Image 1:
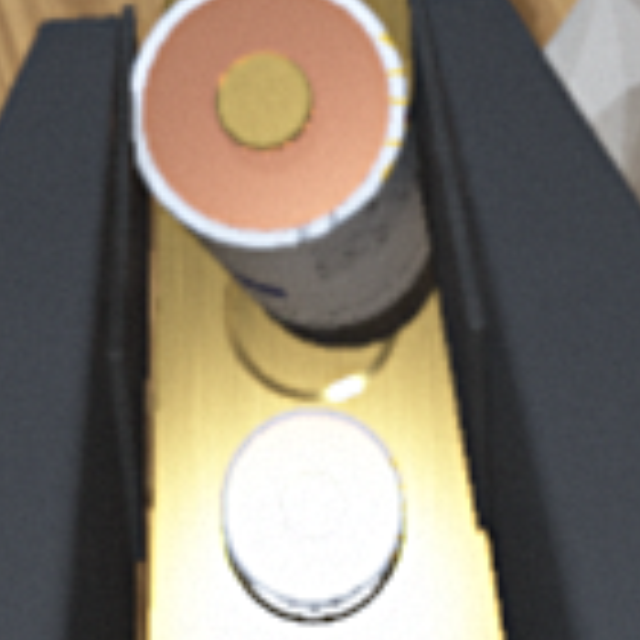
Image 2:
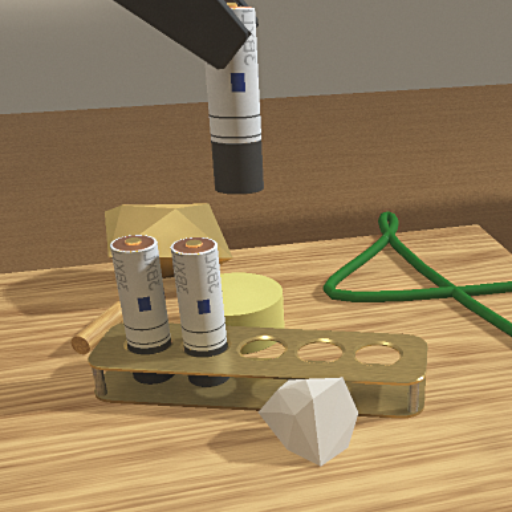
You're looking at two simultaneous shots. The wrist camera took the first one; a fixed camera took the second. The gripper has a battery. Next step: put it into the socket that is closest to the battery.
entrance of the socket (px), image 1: (312, 308)
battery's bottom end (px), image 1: (343, 246)
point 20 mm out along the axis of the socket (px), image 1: (312, 287)
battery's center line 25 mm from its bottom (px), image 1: (321, 206)
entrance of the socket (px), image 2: (262, 347)
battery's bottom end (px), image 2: (239, 189)
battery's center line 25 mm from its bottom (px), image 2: (235, 128)
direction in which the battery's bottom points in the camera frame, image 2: [-0.01, 0.88, 0.48]
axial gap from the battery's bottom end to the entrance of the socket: 79.4 mm
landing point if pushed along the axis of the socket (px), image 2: (252, 350)
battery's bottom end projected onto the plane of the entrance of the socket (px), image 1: (337, 339)
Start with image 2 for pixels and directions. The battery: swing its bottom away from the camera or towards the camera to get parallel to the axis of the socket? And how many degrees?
5 degrees away
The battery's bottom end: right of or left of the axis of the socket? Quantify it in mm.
4.9 mm left
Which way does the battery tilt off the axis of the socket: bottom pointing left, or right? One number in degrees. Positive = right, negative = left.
-1
